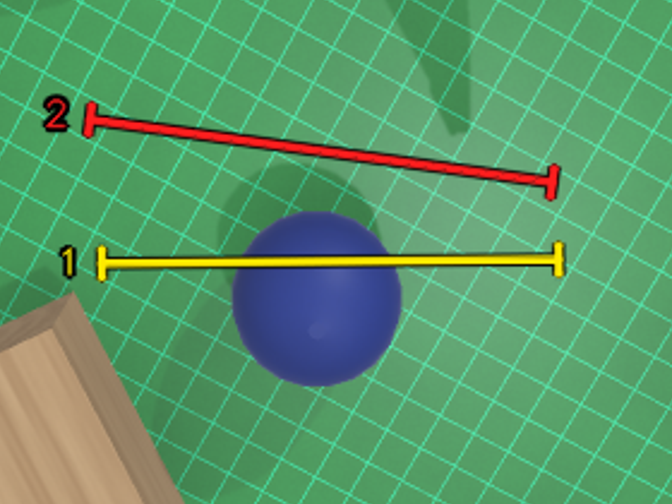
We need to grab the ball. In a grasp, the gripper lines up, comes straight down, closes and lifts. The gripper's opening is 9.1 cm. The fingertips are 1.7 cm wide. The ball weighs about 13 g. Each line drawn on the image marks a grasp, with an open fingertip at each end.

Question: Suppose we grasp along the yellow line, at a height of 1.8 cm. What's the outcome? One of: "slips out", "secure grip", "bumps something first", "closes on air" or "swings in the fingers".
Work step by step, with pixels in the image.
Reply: Open fingertips: [101, 263] and [558, 259]
Way in: clear.
The fingers overlap it by 1.6 cm from their tips.
Width at the pads: 3.3 cm
Once gripped, the pads press on it about 10° from head-on.
Weight: about 13 g
Center of mass: [316, 297], 0.8 cm horizontally from the middle of where it's gripped
The pads can hold that.
Answer: secure grip
